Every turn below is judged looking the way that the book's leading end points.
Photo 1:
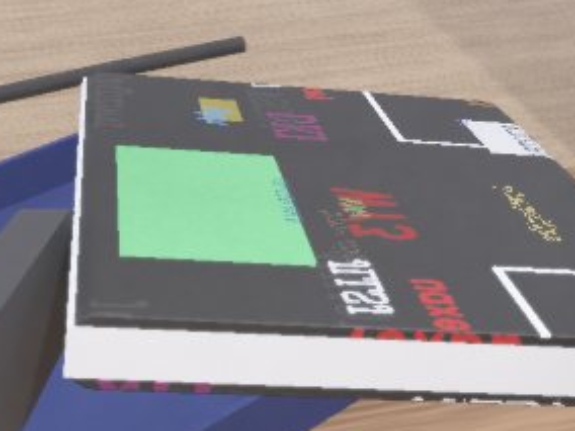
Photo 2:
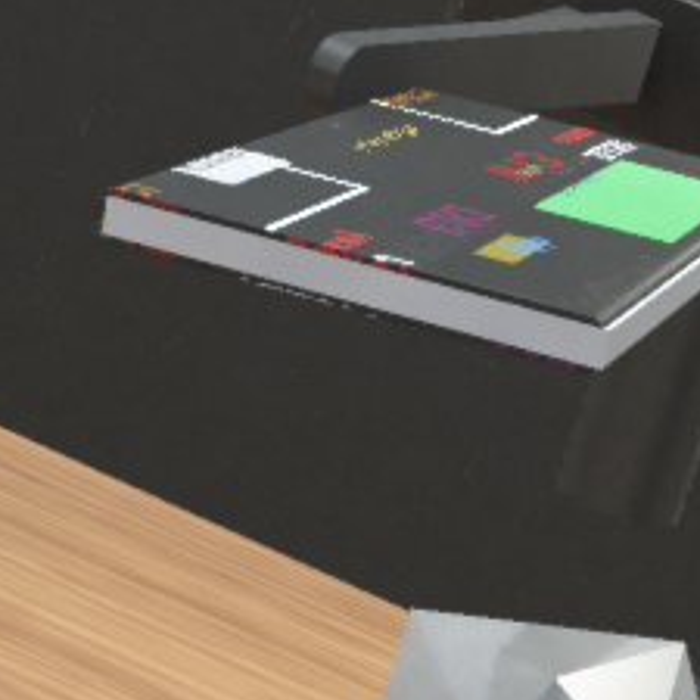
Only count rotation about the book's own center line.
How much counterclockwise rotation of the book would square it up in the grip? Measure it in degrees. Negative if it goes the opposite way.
+7
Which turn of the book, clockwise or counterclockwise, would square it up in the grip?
counterclockwise
